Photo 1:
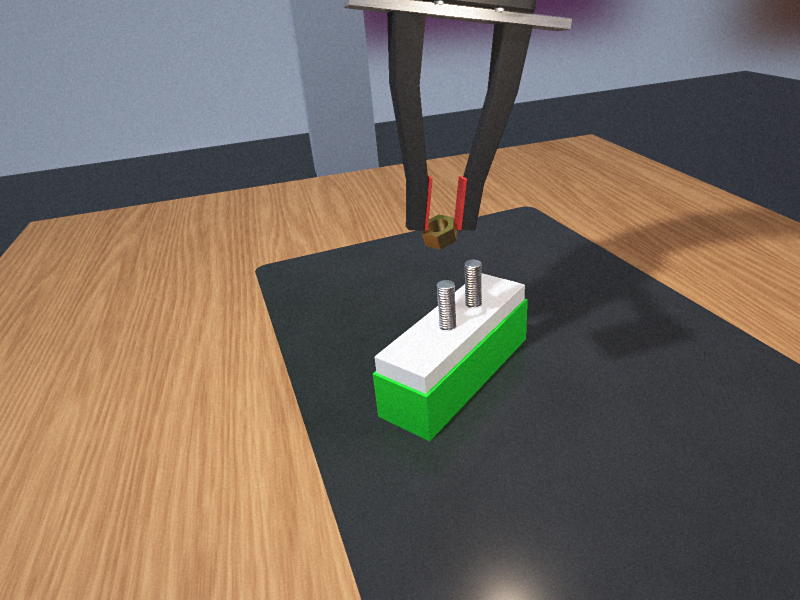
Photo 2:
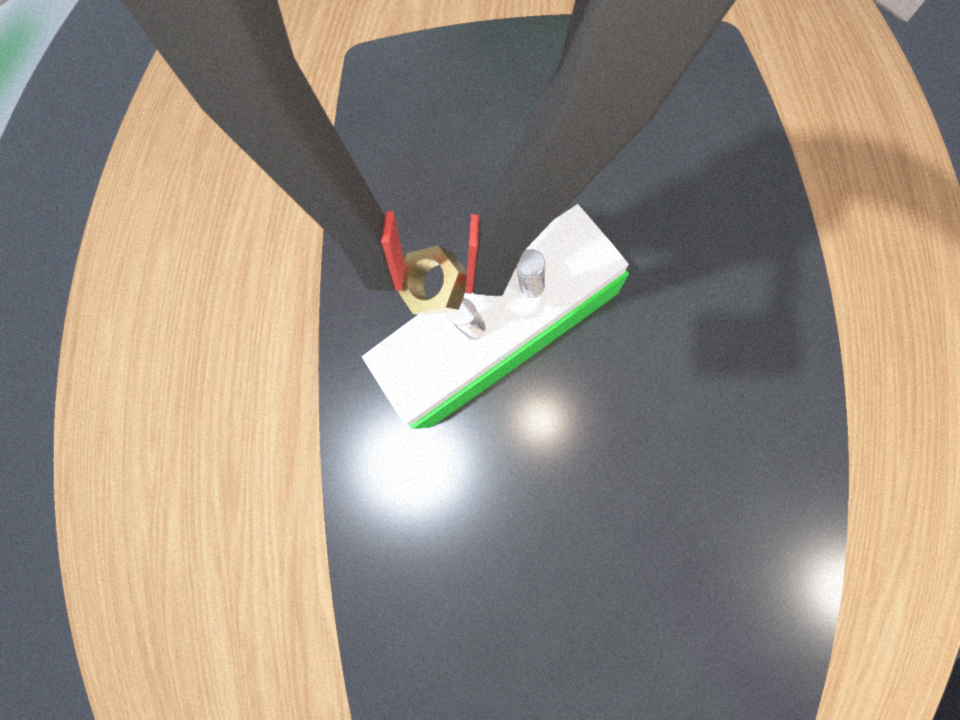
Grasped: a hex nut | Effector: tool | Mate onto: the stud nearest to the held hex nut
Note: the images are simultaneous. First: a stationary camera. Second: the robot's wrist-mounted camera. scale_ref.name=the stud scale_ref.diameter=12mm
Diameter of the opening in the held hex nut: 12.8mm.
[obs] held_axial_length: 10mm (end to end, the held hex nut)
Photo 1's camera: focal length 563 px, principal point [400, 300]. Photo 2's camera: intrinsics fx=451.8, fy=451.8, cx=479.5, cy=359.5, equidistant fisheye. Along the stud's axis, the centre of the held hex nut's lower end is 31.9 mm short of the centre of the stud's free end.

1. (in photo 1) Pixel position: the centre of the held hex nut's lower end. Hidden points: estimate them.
[441, 238]
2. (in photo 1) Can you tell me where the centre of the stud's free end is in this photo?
[445, 284]
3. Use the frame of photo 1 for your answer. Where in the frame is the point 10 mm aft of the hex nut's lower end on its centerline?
[437, 225]
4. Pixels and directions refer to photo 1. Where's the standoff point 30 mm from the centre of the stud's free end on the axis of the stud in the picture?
[443, 241]
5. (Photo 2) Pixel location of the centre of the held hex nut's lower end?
[440, 283]
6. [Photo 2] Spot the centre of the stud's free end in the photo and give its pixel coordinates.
[460, 311]
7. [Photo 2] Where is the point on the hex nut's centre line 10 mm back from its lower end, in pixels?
[425, 279]
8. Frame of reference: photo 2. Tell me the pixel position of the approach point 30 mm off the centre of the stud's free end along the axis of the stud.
[444, 289]
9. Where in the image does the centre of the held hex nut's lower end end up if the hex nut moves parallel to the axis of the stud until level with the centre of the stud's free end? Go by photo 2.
[458, 307]
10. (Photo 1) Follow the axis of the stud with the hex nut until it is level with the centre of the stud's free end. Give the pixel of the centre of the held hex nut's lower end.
[443, 283]
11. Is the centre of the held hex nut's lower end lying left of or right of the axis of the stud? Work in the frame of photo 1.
Left
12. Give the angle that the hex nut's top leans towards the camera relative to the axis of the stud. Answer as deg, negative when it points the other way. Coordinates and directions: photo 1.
13
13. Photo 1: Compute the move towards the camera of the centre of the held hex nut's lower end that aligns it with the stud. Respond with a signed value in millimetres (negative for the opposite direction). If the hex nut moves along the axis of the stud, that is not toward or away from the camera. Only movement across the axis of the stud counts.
1.0
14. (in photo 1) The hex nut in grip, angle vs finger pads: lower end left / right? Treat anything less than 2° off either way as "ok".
Right
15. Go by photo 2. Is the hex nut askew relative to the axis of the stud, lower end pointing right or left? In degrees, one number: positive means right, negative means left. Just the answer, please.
15
